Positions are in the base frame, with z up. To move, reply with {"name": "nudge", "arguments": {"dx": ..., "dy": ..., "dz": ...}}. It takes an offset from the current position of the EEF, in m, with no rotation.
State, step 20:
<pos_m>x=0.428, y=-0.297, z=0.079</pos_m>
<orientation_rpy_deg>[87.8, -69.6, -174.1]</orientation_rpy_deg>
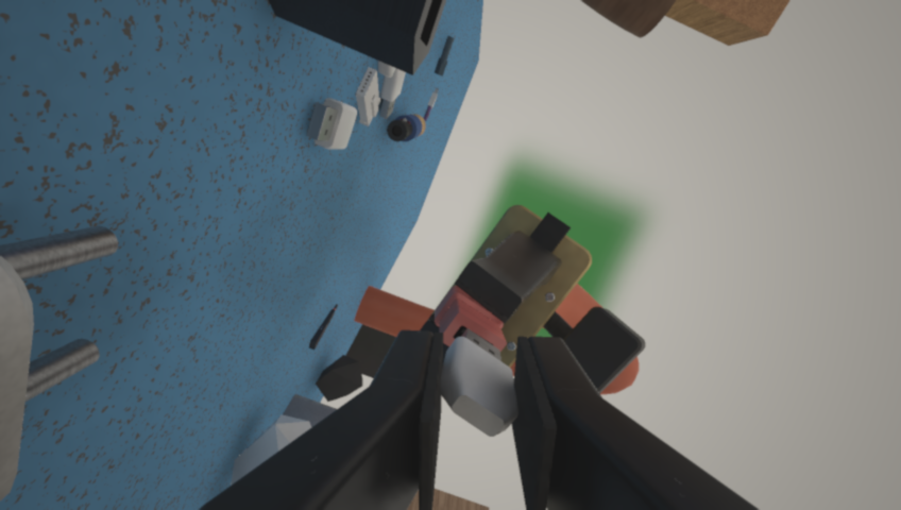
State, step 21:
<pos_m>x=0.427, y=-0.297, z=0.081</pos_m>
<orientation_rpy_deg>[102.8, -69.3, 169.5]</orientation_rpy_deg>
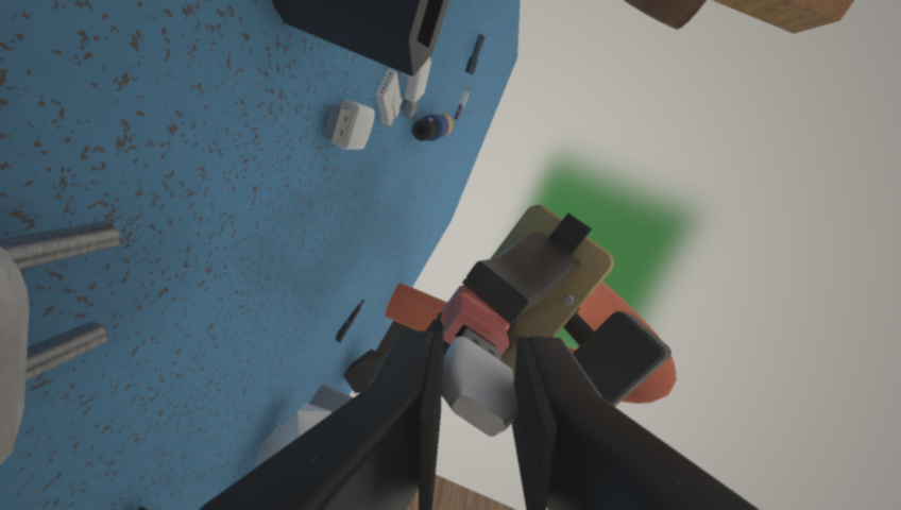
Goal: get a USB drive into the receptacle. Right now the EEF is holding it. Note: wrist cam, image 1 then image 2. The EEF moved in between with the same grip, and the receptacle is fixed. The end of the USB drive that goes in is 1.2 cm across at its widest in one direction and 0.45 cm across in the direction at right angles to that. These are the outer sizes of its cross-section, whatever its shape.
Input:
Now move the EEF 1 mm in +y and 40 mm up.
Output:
{"name": "nudge", "arguments": {"dx": 0.000, "dy": 0.001, "dz": 0.040}}
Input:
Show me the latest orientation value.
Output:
[102.8, -69.3, 169.5]
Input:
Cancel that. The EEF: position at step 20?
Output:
x=0.428, y=-0.297, z=0.079
